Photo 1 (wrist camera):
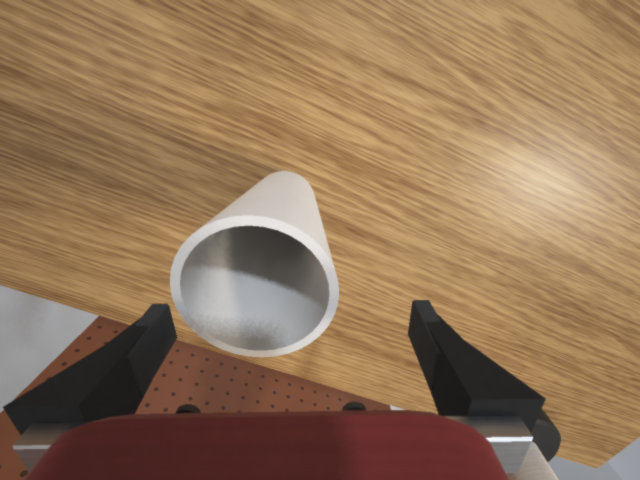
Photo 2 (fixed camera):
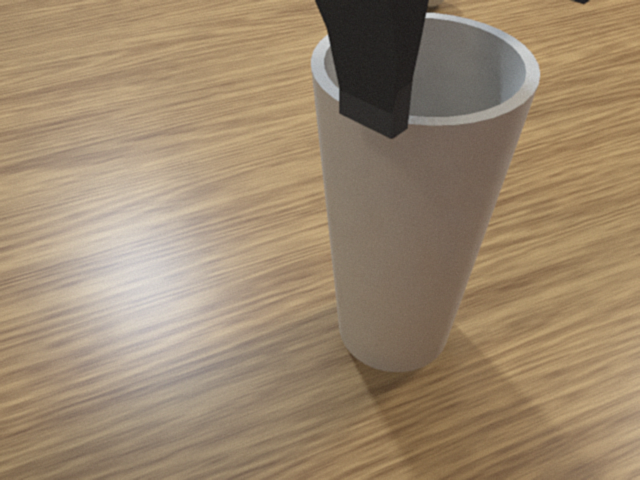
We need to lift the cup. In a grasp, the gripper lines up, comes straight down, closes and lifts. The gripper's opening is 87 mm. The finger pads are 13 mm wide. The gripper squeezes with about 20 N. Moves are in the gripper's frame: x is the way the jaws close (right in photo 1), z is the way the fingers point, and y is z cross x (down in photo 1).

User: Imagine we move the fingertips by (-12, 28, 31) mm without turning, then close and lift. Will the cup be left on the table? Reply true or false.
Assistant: true

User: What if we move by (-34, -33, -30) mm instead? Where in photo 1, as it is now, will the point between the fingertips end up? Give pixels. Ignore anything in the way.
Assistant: (129, 291)

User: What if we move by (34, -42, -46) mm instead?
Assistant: (456, 291)

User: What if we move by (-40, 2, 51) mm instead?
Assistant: (222, 260)

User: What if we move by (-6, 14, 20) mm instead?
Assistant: (284, 316)
